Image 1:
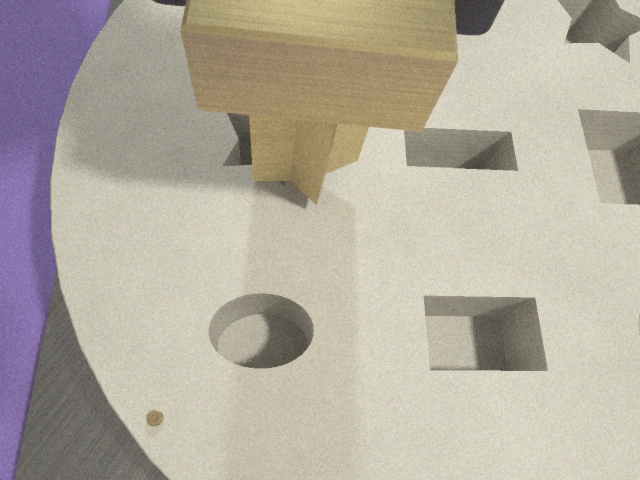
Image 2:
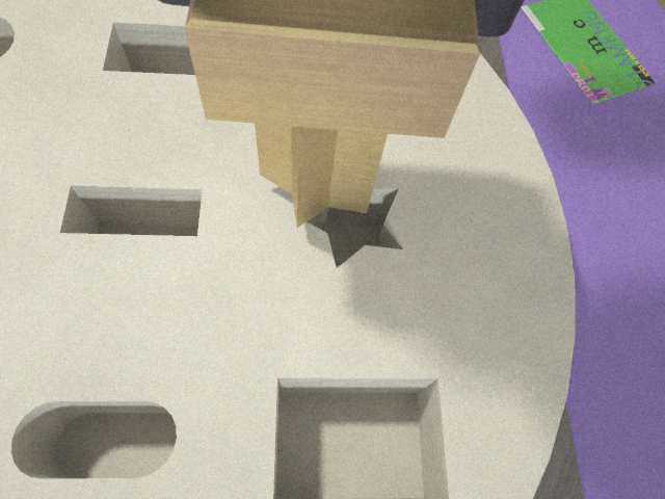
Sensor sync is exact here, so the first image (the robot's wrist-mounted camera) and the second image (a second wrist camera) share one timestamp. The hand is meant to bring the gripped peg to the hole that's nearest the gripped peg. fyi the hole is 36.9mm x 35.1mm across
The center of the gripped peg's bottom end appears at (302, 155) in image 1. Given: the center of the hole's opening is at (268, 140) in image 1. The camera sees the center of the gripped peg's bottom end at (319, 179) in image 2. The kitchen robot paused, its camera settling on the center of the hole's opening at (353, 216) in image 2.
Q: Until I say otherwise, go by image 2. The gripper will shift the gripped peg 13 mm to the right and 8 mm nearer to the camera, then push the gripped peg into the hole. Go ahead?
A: Not yet. Twist the gripped peg 3 deg anticlockwise, as seen from its top. Then make that move, and push it straight in.
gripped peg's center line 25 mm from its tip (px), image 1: (307, 111)
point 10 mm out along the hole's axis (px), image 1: (268, 123)
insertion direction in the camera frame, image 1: [-0.09, 0.37, 0.92]
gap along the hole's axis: 7 mm
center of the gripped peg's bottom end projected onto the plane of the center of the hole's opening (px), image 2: (318, 189)
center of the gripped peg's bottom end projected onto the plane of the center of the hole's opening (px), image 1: (301, 165)
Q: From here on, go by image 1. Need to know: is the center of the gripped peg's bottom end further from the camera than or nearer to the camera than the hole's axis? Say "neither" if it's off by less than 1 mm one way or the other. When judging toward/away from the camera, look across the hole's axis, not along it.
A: nearer
